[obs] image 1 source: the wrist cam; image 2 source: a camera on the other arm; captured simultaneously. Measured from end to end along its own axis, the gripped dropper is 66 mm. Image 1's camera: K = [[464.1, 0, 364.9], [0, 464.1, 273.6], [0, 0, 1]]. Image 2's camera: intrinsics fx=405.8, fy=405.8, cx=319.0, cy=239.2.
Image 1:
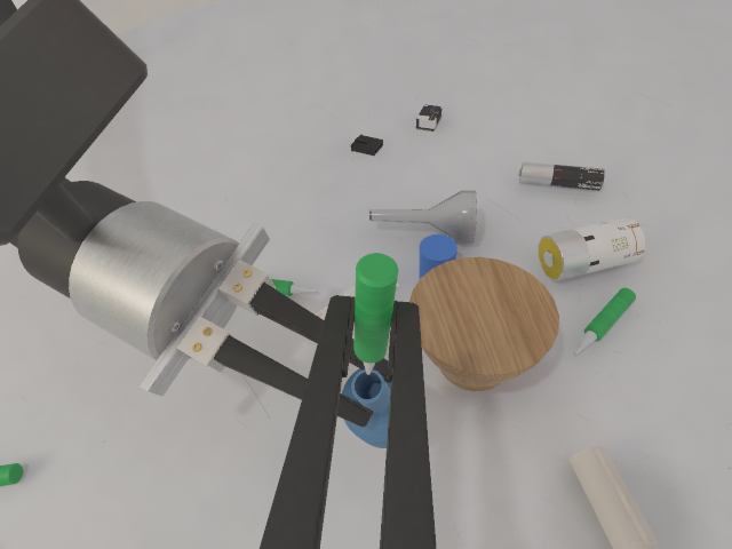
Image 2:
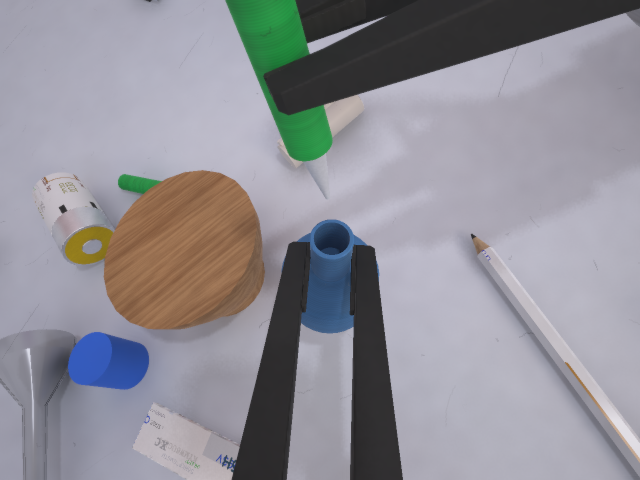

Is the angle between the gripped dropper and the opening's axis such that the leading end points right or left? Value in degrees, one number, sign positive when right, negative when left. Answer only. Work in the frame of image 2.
13

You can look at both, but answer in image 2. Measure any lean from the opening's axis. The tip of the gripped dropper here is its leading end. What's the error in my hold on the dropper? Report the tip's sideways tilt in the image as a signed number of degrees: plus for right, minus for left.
13°

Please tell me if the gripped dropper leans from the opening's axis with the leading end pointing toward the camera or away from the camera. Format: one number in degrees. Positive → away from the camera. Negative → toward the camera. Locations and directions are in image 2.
-7

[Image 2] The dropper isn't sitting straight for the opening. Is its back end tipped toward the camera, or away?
Away

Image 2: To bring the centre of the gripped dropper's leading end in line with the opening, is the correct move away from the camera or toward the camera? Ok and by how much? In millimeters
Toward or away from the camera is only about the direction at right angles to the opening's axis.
3 mm toward

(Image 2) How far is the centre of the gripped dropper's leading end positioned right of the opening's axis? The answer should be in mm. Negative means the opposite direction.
-2
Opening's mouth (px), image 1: (367, 385)
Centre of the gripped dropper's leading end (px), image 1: (368, 372)
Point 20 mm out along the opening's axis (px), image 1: (358, 372)
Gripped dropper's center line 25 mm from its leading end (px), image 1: (371, 341)
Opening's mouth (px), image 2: (331, 238)
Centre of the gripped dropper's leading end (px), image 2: (327, 197)
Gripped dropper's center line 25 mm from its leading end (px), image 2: (304, 128)
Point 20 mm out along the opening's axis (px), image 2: (333, 205)
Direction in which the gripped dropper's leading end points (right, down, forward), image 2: [0.23, 0.53, 0.81]
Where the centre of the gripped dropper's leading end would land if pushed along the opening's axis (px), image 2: (327, 228)
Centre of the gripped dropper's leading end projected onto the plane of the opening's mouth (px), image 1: (376, 385)
